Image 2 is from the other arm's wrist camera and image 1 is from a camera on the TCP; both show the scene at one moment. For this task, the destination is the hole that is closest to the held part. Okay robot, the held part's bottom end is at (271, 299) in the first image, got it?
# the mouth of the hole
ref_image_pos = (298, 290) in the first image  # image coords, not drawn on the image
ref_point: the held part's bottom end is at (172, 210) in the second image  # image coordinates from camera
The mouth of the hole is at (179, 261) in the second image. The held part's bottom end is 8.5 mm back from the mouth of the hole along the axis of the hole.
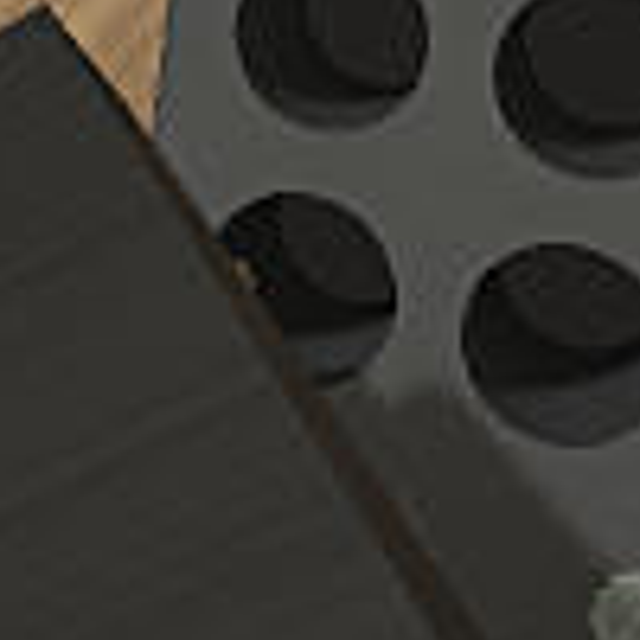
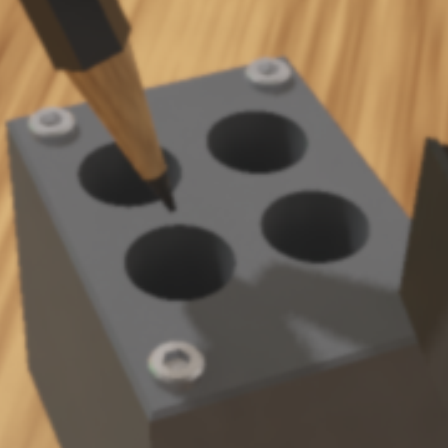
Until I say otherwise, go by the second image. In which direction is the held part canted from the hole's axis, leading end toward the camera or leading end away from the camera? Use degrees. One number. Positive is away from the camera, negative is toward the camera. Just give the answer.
-8
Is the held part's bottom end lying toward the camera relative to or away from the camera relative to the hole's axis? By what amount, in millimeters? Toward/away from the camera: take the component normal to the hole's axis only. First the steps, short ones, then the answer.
The second image: leading end at (172, 210), hole at (179, 261)
The first image: leading end at (271, 299), hole at (298, 290)
Let g be the gap along the axis, d the offset away from the second image's camera, and s the offset to the right in the second image
s ≈ -0.9 mm
In the second image it looks 6.5 mm out along the axis: 0.73 g + 0.68 d = 6.5
In the first image it looks 1.8 mm out along the axis: 0.24 g - 0.95 d - 0.2 s = 1.8
Solving: g = 8.5 mm, d = 0.4 mm
Final answer: Away, 0.4 mm
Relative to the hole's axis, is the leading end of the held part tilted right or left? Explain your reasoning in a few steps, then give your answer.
Leading end at (172, 210)
20 mm back along its center line: (109, 81)
If it were straight, that would be at (172, 82)
The difference has a component of 63.8 px left
At about 8.39 px/mm, that's 63.8 / 8.39 = 7.6 mm
Its tail end leans asin(7.6 / 20) = 22° that way, so its leading end points right
Final answer: Right
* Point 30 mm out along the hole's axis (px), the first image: (220, 377)
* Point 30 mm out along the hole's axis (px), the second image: (179, 74)
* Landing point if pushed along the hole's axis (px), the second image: (173, 259)
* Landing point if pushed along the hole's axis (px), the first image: (290, 278)
